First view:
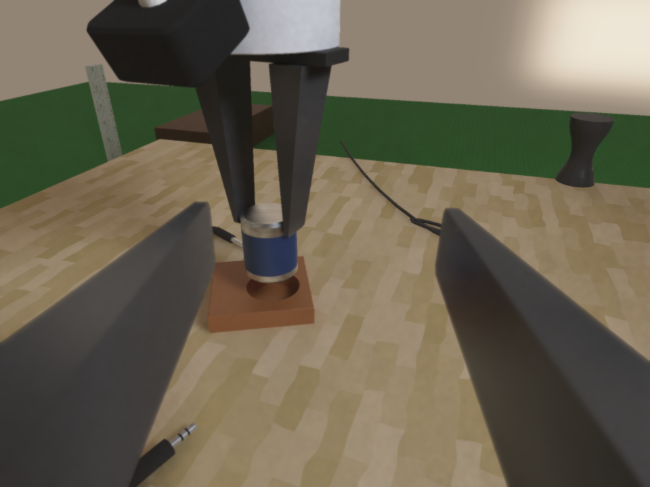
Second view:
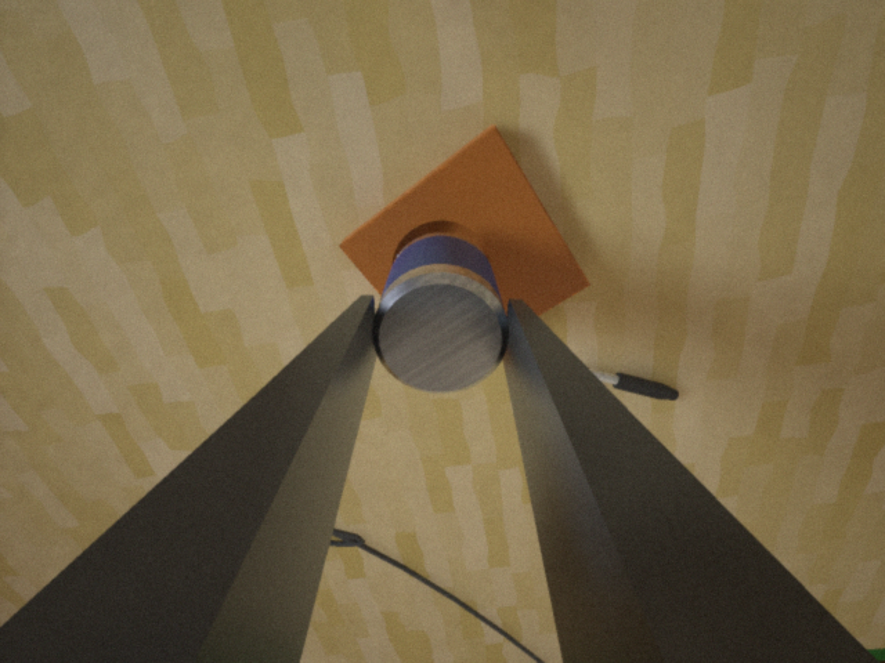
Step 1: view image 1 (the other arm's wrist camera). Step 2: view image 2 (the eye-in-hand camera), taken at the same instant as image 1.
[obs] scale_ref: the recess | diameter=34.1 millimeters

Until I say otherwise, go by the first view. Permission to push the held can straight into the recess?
Yes. It's lined up and straight, so push it straight in.
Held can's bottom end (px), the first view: [271, 270]
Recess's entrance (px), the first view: [273, 285]
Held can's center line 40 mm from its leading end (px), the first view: [268, 212]
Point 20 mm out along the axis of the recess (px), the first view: [271, 258]
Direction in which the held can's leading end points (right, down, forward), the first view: [0.00, 0.87, 0.48]
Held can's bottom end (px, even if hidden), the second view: [441, 281]
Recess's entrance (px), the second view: [441, 270]
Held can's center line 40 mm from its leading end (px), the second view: [440, 341]
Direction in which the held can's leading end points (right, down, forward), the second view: [0.02, -0.46, 0.89]
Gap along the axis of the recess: 11.3 mm
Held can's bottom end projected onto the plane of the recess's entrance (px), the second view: [441, 270]
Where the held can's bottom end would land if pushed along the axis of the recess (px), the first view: [272, 285]
